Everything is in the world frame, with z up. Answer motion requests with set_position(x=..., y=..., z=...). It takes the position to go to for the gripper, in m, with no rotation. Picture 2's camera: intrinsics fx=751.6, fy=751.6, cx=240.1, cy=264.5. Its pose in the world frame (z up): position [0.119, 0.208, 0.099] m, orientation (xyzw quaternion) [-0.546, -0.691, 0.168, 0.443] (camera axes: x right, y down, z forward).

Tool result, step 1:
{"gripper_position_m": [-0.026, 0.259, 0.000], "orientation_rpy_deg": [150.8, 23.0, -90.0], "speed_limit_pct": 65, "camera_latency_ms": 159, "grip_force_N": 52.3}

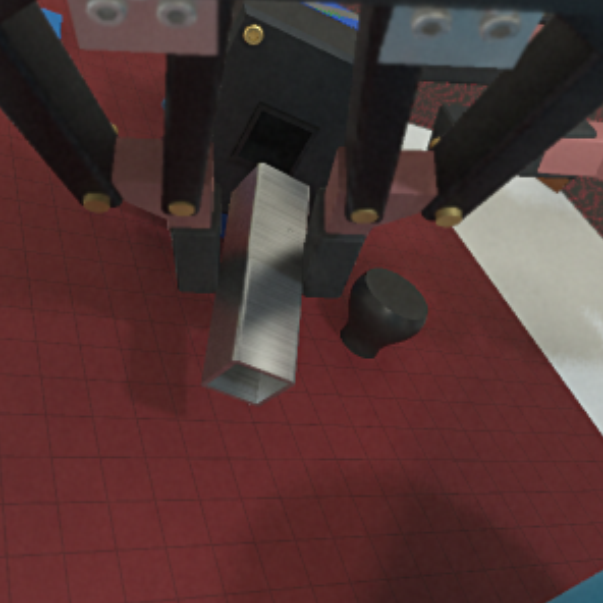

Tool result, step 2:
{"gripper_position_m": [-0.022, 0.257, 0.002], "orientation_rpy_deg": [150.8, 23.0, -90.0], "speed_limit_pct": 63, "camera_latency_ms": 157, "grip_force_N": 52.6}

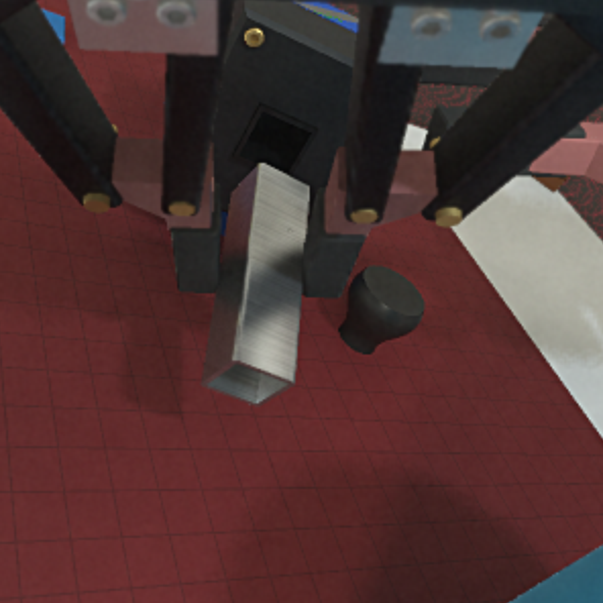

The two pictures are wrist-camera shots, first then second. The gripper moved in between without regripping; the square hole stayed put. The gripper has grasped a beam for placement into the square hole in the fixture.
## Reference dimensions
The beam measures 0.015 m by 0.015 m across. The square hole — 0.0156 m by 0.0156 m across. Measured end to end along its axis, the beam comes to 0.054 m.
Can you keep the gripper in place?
set_position(x=-0.022, y=0.257, z=0.002)
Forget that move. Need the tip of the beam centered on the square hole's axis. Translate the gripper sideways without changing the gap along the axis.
set_position(x=-0.022, y=0.260, z=0.000)
